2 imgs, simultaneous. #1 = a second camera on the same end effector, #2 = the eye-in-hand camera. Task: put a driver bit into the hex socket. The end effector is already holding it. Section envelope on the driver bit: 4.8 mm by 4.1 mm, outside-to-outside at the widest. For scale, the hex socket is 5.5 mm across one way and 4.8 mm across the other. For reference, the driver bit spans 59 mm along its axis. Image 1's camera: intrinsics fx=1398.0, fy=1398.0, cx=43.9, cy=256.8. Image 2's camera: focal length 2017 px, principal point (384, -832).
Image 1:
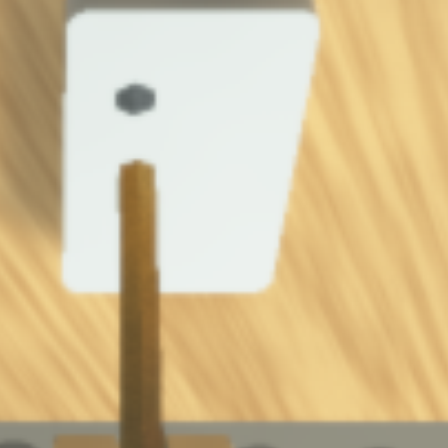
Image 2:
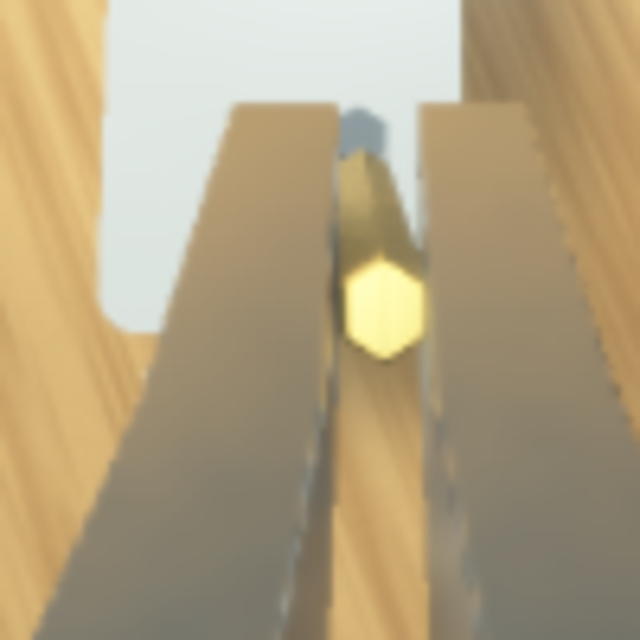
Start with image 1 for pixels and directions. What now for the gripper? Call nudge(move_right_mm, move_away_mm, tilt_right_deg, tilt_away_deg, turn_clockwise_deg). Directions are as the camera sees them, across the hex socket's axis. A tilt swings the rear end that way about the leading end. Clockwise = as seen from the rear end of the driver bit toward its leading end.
nudge(0.3, 0.8, 2, -5, 0)
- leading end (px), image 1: (136, 170)
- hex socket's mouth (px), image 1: (135, 99)
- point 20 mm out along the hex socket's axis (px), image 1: (143, 223)
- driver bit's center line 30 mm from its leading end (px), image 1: (140, 400)
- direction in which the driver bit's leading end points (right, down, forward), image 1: [0.02, -0.82, 0.58]
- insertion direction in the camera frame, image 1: [0.00, -0.76, 0.65]
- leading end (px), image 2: (361, 182)
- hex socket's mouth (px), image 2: (358, 141)
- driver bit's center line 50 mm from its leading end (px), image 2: (379, 281)
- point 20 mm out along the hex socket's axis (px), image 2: (355, 192)
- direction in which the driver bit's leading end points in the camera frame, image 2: [-0.03, 0.37, 0.93]
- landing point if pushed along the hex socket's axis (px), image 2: (363, 151)
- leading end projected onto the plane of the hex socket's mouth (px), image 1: (132, 95)
